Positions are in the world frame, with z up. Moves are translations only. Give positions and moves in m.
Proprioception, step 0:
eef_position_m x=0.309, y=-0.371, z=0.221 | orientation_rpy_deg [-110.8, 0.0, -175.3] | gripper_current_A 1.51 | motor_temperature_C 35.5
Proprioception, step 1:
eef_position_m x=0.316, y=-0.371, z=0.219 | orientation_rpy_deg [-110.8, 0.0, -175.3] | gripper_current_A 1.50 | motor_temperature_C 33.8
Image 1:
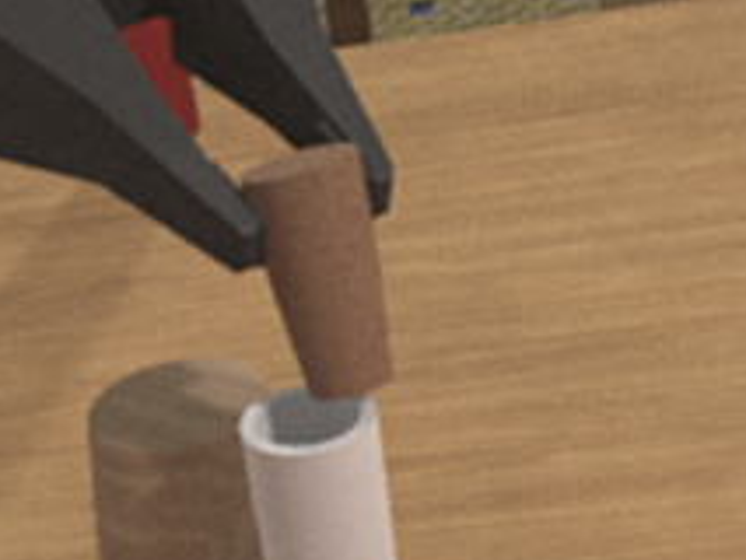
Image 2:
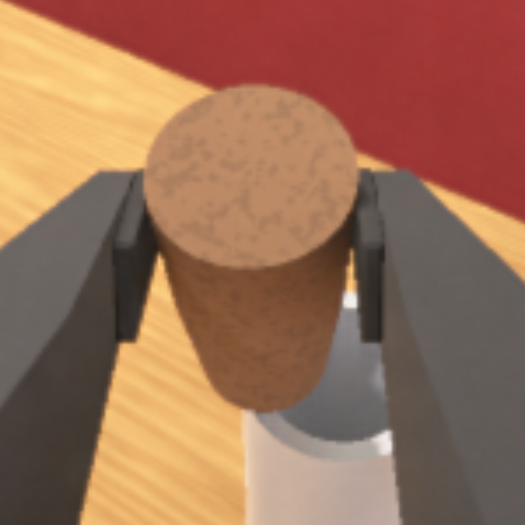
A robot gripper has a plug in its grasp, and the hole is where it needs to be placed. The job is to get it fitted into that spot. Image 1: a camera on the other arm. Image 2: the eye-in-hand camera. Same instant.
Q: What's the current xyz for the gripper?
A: x=0.316, y=-0.371, z=0.219
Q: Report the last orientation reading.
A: [-110.8, 0.0, -175.3]
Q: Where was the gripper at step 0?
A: x=0.309, y=-0.371, z=0.221
